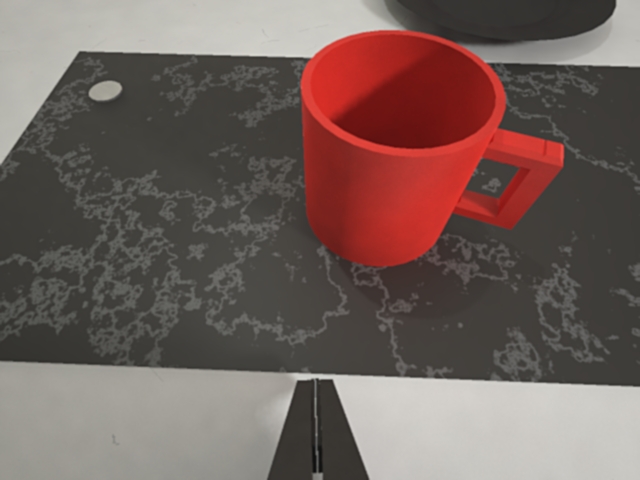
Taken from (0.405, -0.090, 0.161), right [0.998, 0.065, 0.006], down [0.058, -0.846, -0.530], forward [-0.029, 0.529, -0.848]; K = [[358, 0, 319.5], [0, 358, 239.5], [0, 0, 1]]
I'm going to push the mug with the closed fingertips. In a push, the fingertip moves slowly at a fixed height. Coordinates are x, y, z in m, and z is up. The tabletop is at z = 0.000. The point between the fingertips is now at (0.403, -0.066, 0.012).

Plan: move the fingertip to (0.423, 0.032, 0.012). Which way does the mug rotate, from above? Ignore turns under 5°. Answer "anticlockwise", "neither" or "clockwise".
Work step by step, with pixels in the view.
The push goes from (315, 390) to (365, 196).
In the view, it goes mostly up.
The center of mass is at (395, 168). Projected to the push's height, it's at (388, 195).
The push's line passes left of the center of mass.
Pushing up, left of the center of mass, turns it clockwise.
Answer: clockwise
